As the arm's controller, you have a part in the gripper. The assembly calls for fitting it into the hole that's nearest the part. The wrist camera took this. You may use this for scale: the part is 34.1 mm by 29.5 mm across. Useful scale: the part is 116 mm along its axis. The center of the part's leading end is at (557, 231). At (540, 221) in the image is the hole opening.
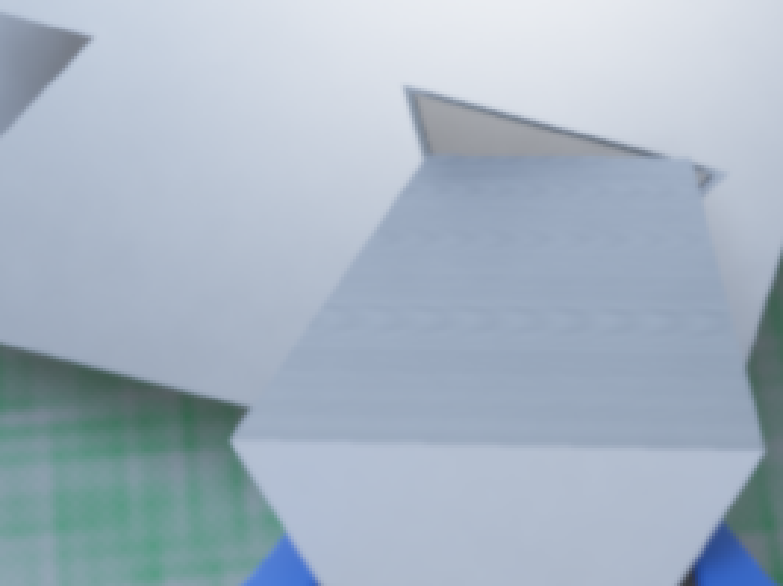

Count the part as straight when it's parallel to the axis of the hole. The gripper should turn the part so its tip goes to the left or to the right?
So the tip goes to the left.

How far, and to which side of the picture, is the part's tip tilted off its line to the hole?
3° to the right

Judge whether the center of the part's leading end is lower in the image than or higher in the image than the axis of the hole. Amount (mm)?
0.6 mm lower

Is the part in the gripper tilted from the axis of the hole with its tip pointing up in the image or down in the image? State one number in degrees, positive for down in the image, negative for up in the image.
+1

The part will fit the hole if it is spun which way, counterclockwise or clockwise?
clockwise

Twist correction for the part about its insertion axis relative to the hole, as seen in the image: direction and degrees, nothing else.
clockwise 15°
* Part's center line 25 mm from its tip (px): (550, 274)
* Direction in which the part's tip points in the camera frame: [0.06, -0.22, 0.97]

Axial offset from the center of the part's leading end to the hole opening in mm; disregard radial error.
Hard to tell when looking along the axis: about 0 to 18 mm. A side view would help.
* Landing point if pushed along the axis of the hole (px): (556, 225)
